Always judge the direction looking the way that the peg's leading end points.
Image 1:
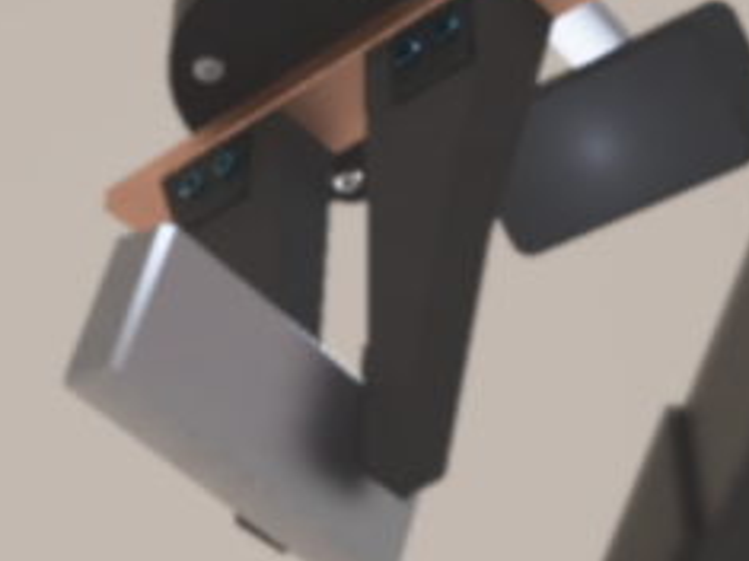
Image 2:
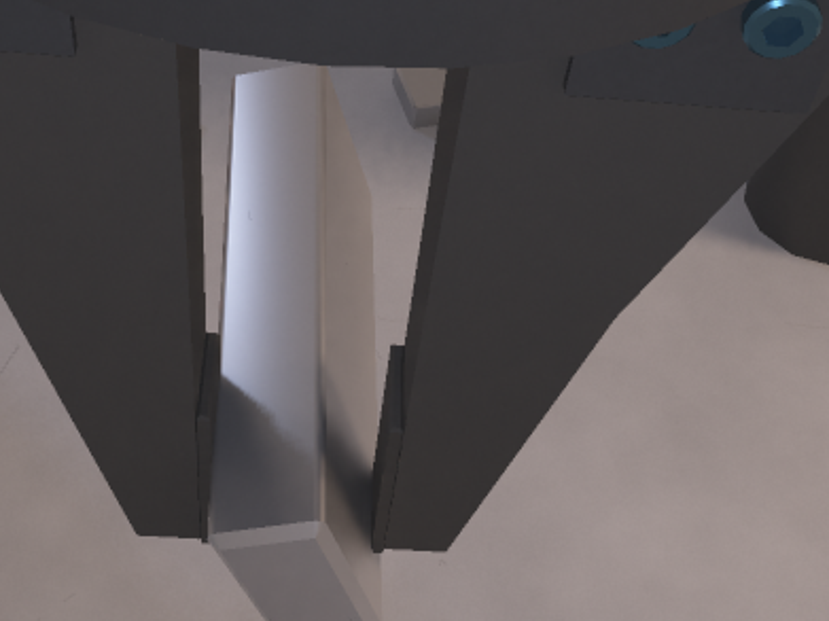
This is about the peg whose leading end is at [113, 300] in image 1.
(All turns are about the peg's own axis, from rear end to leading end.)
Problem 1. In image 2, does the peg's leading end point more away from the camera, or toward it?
away
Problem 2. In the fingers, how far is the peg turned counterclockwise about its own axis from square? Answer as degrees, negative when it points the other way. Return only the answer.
17
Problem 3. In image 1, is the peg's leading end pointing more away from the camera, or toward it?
toward
